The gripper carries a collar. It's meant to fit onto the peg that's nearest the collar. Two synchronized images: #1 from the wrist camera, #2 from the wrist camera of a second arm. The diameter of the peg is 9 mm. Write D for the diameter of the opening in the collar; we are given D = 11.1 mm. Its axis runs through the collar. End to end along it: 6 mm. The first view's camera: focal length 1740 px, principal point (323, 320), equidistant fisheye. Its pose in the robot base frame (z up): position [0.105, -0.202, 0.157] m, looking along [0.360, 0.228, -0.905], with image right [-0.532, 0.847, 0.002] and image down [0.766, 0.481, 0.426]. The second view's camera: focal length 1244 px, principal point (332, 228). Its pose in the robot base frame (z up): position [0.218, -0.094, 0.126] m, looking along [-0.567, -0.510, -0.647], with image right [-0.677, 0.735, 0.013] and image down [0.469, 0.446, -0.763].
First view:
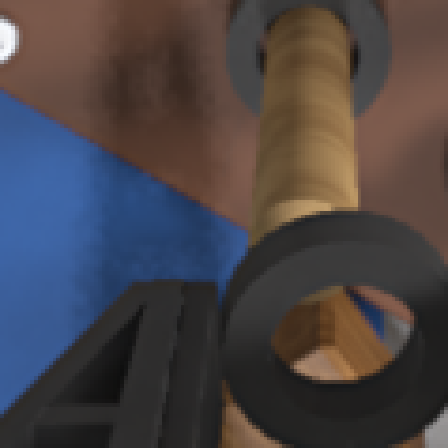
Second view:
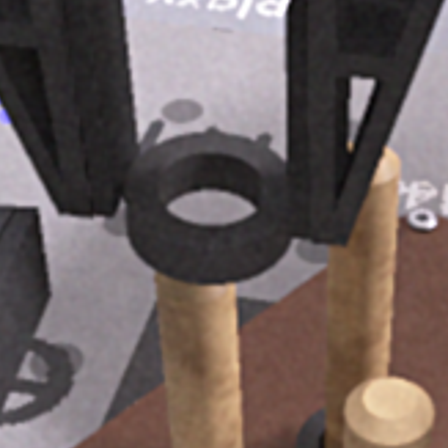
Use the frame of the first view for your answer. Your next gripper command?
Tilt the collar's rear end 4.6° to the left and 3.2° nearer to the camera, pivoting on its leading end. Shift the collar 2.8 mm to the left and 1.4 mm nearer to the camera. Then slide it straight on.
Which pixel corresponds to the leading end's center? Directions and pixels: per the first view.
(339, 316)
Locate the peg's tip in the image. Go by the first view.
(303, 260)
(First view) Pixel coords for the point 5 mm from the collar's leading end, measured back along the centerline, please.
(346, 349)
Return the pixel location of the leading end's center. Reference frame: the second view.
(210, 226)
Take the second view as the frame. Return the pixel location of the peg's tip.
(193, 264)
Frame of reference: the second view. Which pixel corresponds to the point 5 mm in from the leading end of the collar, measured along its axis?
(211, 192)
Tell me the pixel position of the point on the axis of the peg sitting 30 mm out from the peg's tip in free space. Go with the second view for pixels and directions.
(174, 33)
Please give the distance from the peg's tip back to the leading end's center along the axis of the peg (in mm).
7.3 mm
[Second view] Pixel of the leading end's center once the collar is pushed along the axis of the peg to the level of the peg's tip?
(214, 276)
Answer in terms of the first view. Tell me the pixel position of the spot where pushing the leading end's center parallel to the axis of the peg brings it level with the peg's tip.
(338, 277)
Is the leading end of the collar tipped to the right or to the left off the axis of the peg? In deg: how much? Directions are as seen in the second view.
Left, 3.4°
